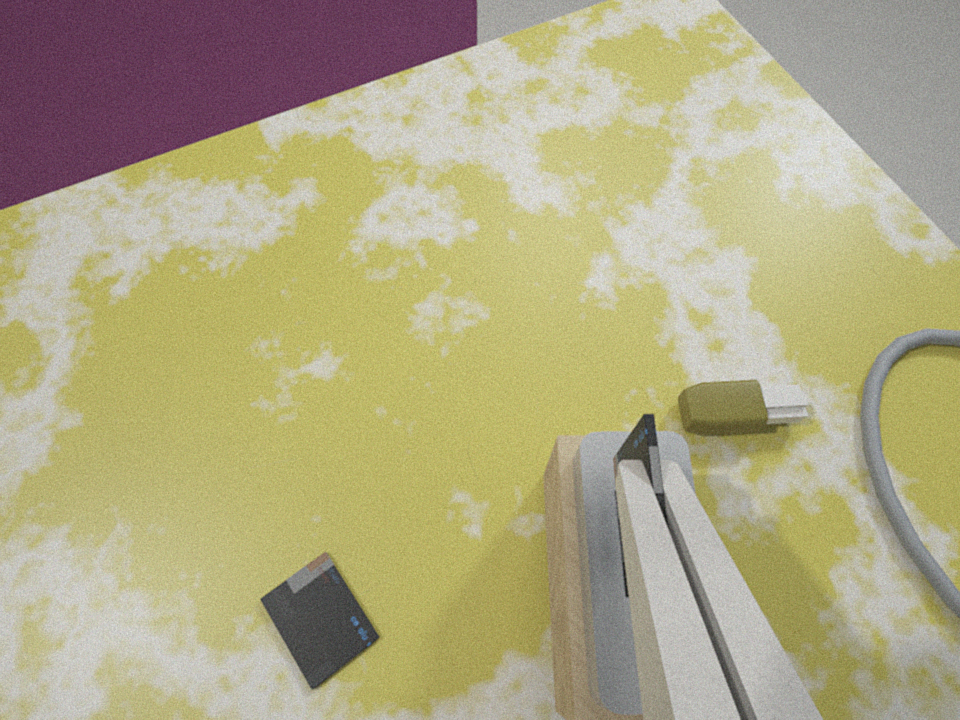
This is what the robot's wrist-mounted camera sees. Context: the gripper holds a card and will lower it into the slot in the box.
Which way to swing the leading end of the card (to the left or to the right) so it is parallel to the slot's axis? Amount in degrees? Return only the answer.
0°
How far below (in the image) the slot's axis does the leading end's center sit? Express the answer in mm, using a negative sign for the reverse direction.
-6
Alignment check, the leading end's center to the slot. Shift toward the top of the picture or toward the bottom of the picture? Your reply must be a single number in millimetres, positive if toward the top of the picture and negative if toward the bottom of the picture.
-6
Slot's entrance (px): (626, 541)
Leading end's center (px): (621, 508)
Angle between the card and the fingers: 59°
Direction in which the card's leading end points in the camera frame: [0.00, 0.42, 0.91]
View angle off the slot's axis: 15°
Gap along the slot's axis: 8 mm
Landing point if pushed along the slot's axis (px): (615, 514)
